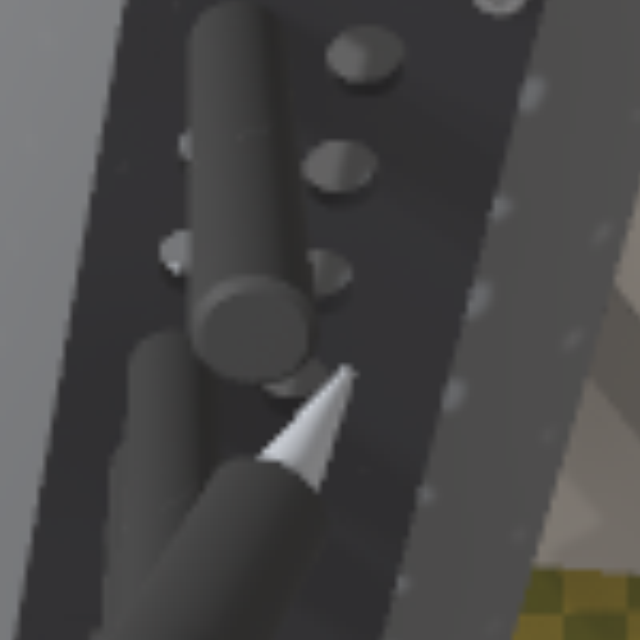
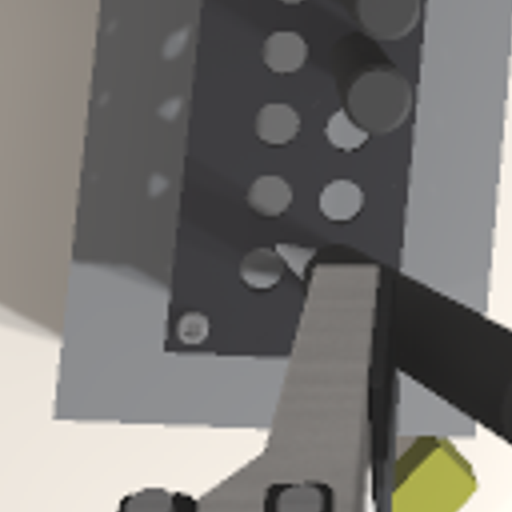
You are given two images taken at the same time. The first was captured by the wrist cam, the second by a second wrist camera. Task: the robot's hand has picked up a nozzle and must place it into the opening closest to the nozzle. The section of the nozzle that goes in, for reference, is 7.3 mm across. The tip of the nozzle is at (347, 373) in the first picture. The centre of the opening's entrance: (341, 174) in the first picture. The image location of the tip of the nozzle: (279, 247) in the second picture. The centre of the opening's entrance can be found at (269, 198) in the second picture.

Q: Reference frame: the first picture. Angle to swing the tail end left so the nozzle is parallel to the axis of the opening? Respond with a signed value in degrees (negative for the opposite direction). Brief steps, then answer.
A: Tip at (347, 373)
30 mm back along its center line: (251, 538)
If it were straight, that would be at (371, 560)
The difference has a component of 116.8 px left
At about 11.44 px/mm, that's 116.8 / 11.44 = 10.2 mm
Its tail end leans asin(10.2 / 30) = 20° that way, so its tip points right
Answer: -20
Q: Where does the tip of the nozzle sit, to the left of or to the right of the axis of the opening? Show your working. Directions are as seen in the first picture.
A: Tip at (347, 373), opening at (341, 174)
Gap along the axis ≈ 43.9 mm
Pushed straight in, it lands at (321, 174)
Its miss has a component of 19.6 px left
Scale that way ≈ 8.44 px/mm
Offset = 19.6 / 8.44 = 2.3 mm
Answer: Left
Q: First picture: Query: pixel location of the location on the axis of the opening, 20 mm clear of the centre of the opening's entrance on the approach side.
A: (353, 256)
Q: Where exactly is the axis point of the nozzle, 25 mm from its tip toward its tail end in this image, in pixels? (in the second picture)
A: (333, 279)
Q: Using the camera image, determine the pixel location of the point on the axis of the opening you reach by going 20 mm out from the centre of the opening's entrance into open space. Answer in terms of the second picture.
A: (268, 219)
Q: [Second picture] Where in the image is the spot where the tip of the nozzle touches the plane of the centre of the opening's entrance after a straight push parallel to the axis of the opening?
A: (280, 196)
